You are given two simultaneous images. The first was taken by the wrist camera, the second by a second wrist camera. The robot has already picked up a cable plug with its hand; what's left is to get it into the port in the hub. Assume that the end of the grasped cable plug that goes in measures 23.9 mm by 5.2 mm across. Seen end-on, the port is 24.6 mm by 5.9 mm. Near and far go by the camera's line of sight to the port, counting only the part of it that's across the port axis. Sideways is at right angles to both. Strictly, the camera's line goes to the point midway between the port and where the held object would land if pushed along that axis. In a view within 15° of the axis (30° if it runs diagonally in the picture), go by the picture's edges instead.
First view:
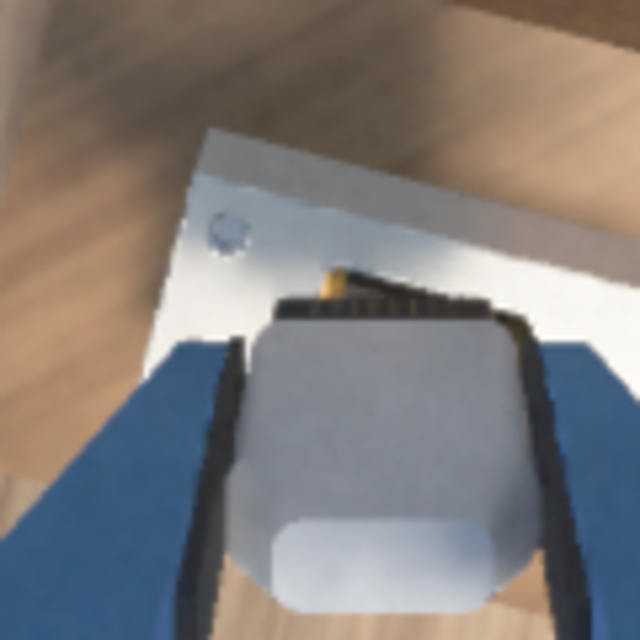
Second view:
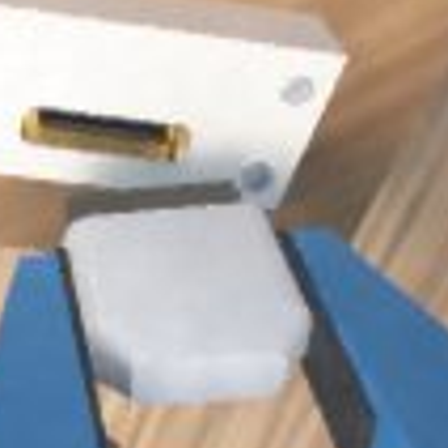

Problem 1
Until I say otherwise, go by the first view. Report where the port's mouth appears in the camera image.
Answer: (426, 315)

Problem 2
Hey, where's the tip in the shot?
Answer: (383, 320)

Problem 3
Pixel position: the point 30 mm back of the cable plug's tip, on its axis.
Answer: (383, 513)

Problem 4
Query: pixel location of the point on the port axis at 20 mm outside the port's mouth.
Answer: (432, 423)

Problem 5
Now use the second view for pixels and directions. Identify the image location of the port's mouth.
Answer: (105, 135)

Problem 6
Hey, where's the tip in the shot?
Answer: (149, 201)

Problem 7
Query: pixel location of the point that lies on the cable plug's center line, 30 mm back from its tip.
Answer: (195, 343)

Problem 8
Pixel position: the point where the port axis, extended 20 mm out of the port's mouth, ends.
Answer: (128, 214)

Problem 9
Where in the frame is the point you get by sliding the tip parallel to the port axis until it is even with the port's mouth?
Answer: (137, 161)

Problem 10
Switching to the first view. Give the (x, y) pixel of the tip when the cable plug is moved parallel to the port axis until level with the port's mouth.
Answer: (384, 271)

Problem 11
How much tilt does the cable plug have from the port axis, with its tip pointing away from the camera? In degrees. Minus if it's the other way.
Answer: 0.0

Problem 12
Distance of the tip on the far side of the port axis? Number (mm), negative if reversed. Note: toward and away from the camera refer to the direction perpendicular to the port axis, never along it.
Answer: -5.2

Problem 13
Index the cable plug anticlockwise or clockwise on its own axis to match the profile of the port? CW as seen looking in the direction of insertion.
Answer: clockwise

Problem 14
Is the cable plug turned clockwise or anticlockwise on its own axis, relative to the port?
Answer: anticlockwise

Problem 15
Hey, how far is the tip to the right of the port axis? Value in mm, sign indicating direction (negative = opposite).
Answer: -4.7

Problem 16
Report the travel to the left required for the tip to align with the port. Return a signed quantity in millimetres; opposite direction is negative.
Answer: -4.7

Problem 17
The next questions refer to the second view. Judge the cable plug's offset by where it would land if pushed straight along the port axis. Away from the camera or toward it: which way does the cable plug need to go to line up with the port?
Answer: toward

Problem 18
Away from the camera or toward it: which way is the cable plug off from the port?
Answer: away
